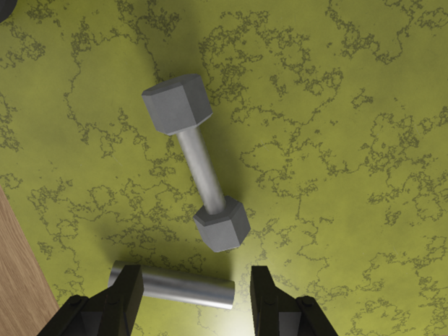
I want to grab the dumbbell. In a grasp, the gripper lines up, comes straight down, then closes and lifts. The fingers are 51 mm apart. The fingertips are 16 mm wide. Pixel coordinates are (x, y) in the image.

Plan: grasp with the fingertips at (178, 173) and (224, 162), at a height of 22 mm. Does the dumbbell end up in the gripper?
Yes
